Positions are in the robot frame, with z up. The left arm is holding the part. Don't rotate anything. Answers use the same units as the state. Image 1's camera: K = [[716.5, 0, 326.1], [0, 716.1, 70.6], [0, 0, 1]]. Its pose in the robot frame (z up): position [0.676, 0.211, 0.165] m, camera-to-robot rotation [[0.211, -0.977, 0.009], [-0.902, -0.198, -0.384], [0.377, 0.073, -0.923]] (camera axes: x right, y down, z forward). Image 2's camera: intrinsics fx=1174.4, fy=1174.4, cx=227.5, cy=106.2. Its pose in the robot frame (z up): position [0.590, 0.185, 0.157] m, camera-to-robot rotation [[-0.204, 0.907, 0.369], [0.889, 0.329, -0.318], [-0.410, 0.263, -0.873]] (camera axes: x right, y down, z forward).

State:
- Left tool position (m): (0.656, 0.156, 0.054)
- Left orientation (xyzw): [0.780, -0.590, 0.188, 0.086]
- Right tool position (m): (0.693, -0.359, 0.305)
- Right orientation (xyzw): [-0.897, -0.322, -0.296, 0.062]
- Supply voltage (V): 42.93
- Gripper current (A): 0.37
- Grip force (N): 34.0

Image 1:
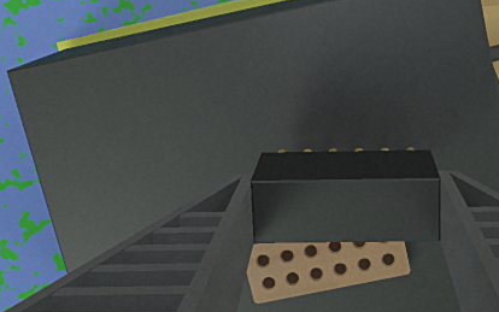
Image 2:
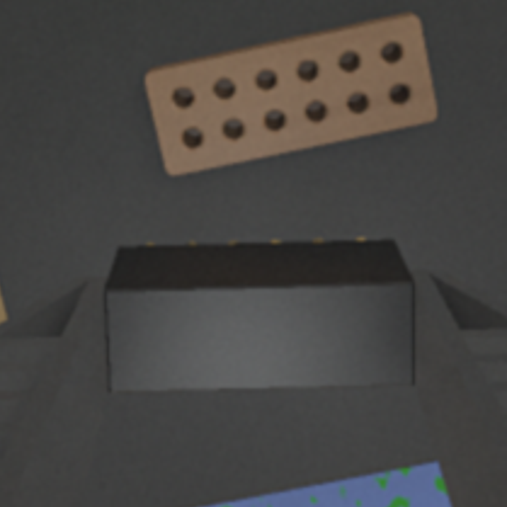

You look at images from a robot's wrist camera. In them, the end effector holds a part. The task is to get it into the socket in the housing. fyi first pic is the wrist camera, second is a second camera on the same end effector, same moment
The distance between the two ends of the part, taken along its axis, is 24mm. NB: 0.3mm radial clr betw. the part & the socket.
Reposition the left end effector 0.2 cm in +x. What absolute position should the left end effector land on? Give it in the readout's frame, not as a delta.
(0.658, 0.156, 0.054)
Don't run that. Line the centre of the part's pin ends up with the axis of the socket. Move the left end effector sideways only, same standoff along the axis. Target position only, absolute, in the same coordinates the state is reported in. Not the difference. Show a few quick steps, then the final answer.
Now at (0.656, 0.156, 0.054)
Move by (-0.021, -0.002, -0.003)
x: 0.656 - 0.021 = 0.635
y: 0.156 - 0.002 = 0.154
z: 0.054 - 0.003 = 0.051
=> (0.635, 0.154, 0.051)
